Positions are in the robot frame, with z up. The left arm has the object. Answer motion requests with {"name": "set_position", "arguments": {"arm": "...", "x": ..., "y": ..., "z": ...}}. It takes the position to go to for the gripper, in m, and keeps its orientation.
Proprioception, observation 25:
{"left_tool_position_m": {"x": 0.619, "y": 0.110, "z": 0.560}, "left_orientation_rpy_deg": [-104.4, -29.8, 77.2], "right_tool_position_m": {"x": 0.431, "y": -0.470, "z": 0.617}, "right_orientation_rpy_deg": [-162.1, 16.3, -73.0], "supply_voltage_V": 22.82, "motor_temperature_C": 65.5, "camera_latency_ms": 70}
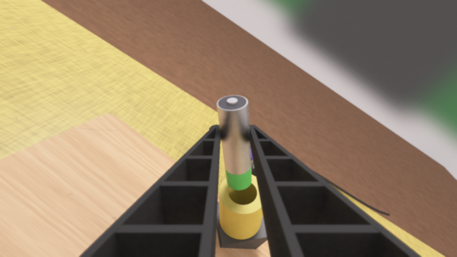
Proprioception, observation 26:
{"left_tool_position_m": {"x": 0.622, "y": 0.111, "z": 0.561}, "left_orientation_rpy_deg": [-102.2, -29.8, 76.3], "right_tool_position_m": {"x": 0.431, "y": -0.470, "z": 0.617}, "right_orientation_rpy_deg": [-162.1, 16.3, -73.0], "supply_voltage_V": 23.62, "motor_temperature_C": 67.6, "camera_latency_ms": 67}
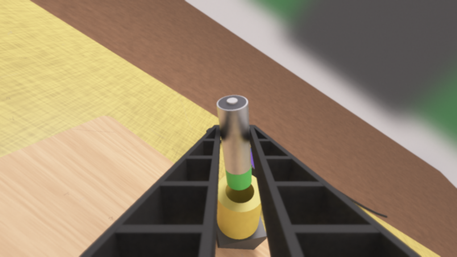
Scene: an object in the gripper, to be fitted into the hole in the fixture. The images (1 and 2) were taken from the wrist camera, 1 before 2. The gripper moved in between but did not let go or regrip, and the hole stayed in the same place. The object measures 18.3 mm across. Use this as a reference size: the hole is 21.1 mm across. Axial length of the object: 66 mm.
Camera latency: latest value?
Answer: 67 ms
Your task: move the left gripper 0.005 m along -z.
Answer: {"name": "set_position", "arguments": {"arm": "left", "x": 0.622, "y": 0.111, "z": 0.556}}
